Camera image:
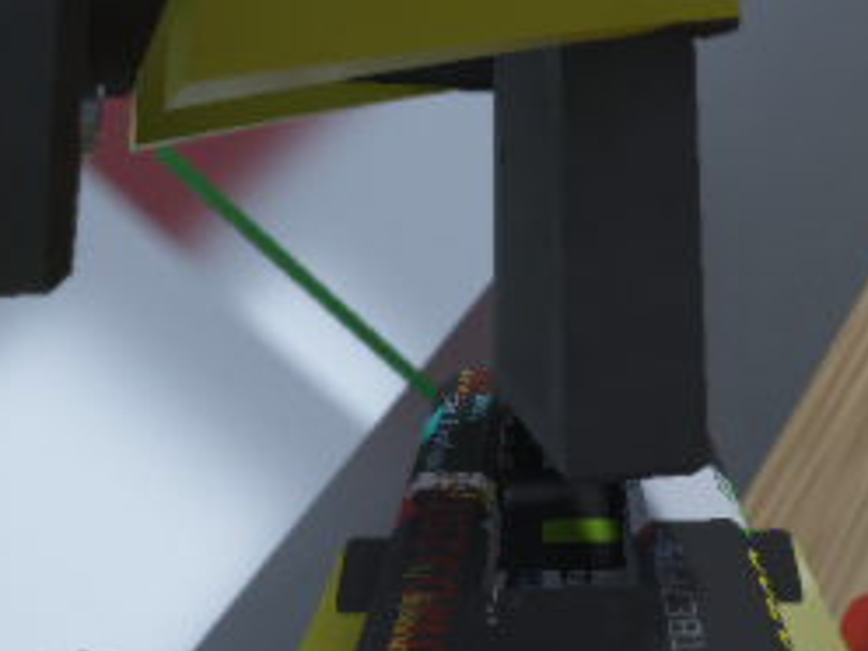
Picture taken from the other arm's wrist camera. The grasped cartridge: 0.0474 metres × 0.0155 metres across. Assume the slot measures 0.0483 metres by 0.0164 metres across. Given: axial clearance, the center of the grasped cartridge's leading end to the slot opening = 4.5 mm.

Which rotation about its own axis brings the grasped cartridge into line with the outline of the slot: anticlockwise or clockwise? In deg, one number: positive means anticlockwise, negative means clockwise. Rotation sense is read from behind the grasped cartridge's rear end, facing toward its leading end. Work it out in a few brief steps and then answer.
Across its leading end, its midline runs from (530, 430) to (630, 423)
Matched to the slot, that would run from (529, 427) to (632, 426)
So it's rolled about 13° anticlockwise
=> -13
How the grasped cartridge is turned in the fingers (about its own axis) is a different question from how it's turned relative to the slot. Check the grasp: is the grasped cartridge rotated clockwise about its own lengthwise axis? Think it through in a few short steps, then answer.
Across its leading end, its midline runs from (530, 430) to (630, 423)
Square in the fingers, that would run from (535, 434) to (625, 420)
So it's rolled about 15° clockwise
=> yes
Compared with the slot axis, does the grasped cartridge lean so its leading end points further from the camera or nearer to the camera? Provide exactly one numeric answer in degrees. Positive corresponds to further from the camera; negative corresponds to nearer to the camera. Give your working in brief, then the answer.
If it were straight, the grasped cartridge would be seen about 66° from end-on
It's seen about 76° from end-on
Its rear end leans 76 - 66 = 10° further from the camera, so its leading end points nearer to the camera
=> -10
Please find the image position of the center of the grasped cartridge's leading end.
(581, 427)
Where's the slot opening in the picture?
(559, 461)
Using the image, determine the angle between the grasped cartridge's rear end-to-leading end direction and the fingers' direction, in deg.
90 degrees
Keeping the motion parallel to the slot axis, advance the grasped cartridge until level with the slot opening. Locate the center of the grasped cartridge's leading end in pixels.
(581, 461)
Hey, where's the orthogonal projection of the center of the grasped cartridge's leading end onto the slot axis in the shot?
(559, 427)
